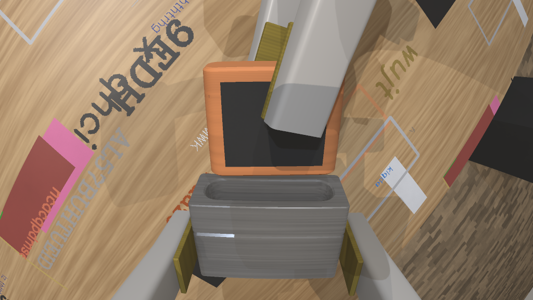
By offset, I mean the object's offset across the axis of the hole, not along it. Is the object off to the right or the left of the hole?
It's off to the right.
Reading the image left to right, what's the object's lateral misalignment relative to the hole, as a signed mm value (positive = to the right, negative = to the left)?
+1.6 mm
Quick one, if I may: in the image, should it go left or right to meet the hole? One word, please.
left
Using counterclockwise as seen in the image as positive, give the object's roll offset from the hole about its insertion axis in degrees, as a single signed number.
2
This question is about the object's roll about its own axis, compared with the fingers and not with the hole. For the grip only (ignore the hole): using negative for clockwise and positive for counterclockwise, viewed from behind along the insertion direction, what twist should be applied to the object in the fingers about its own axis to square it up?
18°
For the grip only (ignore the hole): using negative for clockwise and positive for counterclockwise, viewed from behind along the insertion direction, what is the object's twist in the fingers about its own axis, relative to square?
-18°
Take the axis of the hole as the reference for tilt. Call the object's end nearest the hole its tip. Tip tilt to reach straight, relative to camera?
3° toward the camera.
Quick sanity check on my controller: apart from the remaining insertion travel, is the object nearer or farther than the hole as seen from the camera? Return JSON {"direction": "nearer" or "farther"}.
{"direction": "farther"}
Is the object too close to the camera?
No.
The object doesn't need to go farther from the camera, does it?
No, it doesn't.
